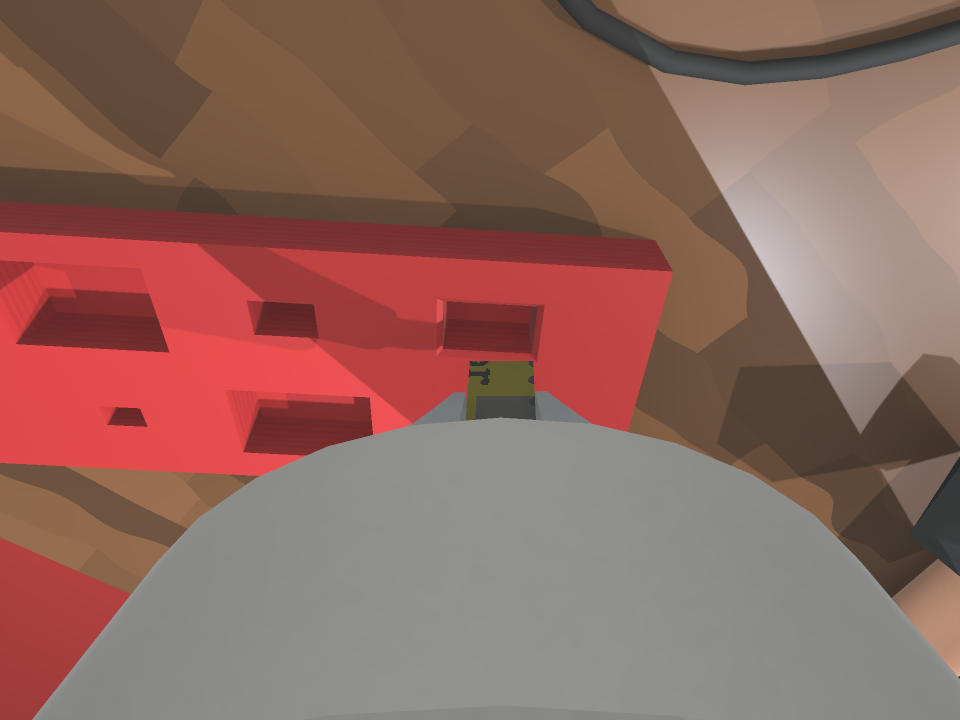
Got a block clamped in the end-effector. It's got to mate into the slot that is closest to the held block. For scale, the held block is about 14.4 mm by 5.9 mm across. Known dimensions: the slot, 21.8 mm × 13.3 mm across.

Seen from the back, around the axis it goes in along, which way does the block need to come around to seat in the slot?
Clockwise
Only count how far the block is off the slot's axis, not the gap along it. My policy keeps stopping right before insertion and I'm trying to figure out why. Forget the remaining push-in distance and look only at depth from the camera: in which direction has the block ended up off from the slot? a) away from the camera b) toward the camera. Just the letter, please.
a
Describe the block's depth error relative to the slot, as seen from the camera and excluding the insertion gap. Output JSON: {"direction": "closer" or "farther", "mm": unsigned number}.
{"direction": "farther", "mm": 5.3}
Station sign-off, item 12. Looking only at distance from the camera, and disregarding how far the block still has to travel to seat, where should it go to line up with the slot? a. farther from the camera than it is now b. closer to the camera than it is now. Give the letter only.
b
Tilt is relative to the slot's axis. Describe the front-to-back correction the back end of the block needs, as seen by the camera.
Leaning toward the camera
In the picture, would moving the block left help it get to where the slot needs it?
Yes
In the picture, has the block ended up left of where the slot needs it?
No
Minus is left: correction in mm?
-3.0 mm
